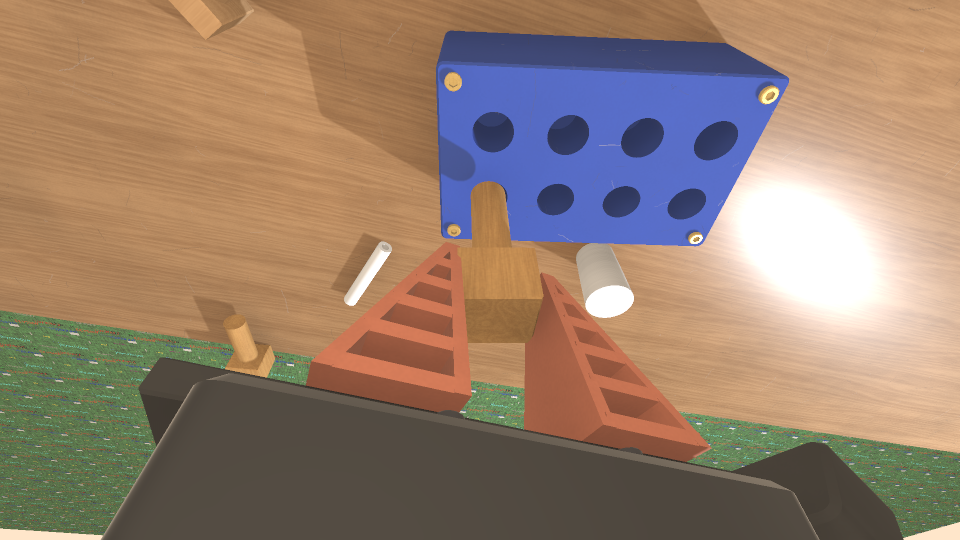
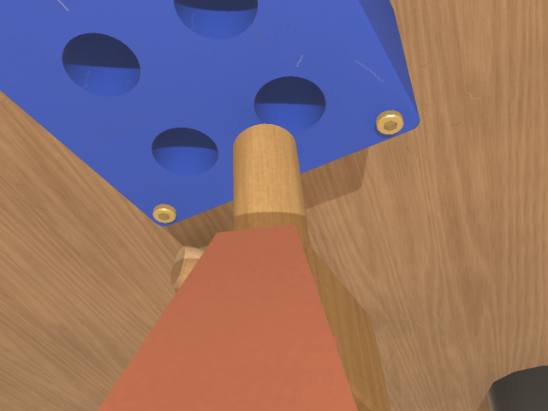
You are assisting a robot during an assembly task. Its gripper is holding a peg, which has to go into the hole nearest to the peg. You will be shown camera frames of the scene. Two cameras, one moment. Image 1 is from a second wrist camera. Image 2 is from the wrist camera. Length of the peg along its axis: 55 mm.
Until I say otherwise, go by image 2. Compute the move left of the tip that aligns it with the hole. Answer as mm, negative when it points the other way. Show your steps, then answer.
Tip at (264, 149), hole at (289, 105)
Gap along the axis ≈ 8.6 mm
Pushed straight in, it lands at (265, 120)
Its miss has a component of 24.5 px left
Scale that way ≈ 4.93 px/mm
Offset = 24.5 / 4.93 = 5.0 mm
So: -5.0
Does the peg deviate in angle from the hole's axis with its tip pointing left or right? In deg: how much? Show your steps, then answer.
Tip at (264, 149)
20 mm back along its center line: (270, 223)
If it were straight, that would be at (262, 230)
The difference has a component of 7.5 px right
At about 5.8 px/mm, that's 7.5 / 5.8 = 1.3 mm
Its rear end leans asin(1.3 / 20) = 4° that way, so its tip points left
So: Left, 4°
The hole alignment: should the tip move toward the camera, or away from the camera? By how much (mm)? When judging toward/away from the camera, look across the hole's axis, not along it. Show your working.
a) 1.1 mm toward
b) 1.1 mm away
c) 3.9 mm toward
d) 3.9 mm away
Image 2: tip at (264, 149), hole at (289, 105)
Image 1: tip at (487, 195), hole at (489, 197)
Let g be the gap along the axis, d the offset away from image 2's camera, and s the offset to the right in image 2
s ≈ -5.0 mm
In image 2 it looks 8.4 mm out along the axis: 0.64 g + 0.77 d + 0.02 s = 8.4
In image 1 it looks -0.8 mm out along the axis: 0.53 g - 0.48 d + 0.7 s = -0.8
Solving: g = 8.6 mm, d = 3.9 mm
So: c
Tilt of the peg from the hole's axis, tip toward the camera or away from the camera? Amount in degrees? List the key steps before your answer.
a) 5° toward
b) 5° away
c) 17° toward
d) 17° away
If it were straight, the peg would be seen about 44° from end-on
It's seen about 39° from end-on
Its rear end leans 44 - 39 = 5° toward the camera, so its tip points away from the camera
So: b
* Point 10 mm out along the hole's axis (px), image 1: (489, 212)
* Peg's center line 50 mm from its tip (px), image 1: (496, 306)
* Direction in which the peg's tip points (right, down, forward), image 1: [-0.03, -0.74, 0.67]
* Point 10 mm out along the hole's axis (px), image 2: (290, 139)
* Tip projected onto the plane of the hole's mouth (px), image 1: (487, 183)
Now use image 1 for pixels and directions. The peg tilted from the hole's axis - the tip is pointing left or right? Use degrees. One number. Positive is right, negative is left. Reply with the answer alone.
-2
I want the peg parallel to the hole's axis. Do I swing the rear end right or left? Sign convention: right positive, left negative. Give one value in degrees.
-2
